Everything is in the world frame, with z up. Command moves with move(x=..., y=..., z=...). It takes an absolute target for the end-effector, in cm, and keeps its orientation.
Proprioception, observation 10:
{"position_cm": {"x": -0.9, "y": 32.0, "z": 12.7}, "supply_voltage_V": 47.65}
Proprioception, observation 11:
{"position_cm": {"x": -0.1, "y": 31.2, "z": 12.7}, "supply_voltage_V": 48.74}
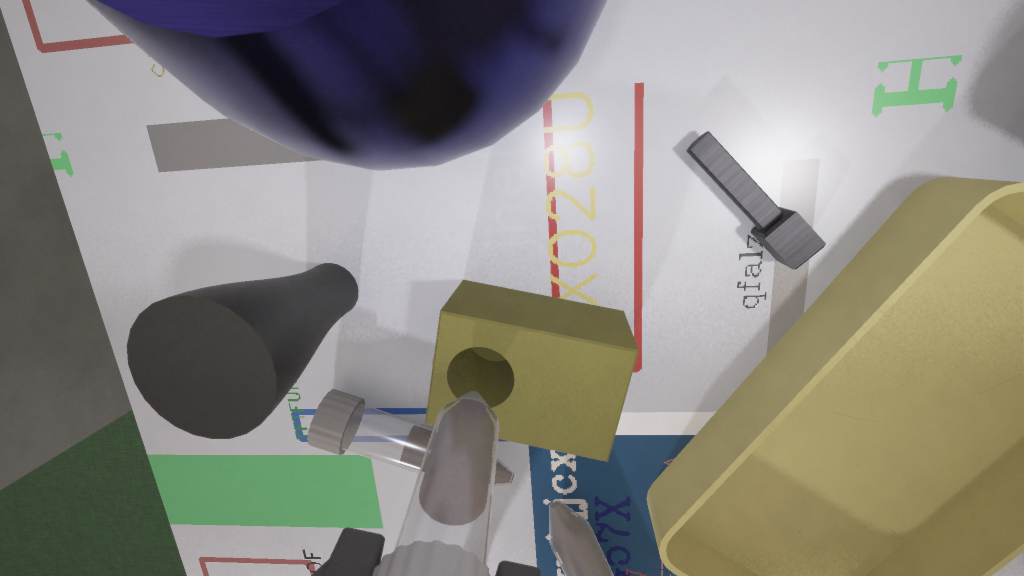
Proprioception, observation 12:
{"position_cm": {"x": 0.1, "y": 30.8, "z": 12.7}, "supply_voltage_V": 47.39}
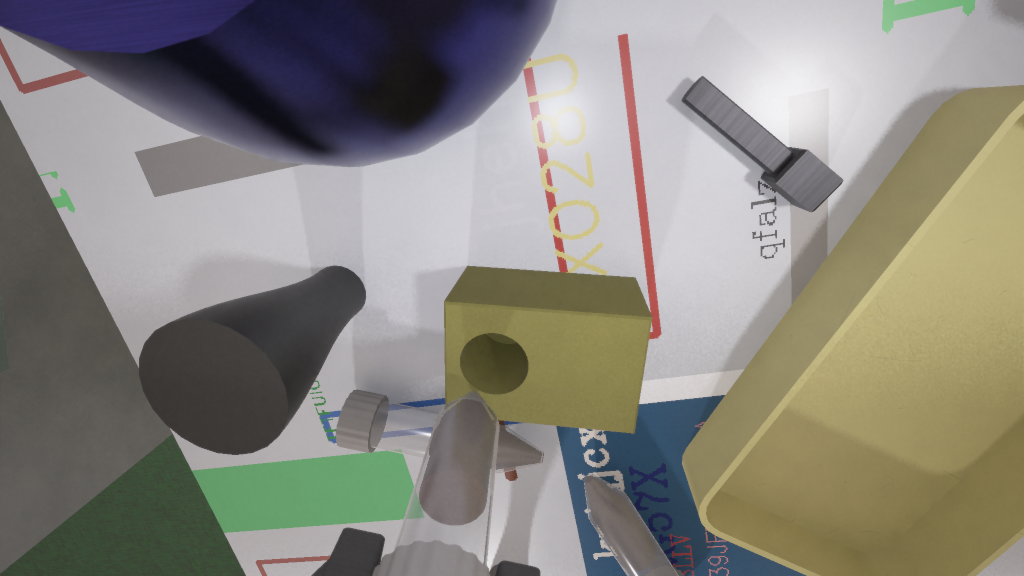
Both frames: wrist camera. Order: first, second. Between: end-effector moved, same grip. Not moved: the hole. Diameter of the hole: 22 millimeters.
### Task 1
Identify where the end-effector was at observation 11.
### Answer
{"x": -0.1, "y": 31.2, "z": 12.7}
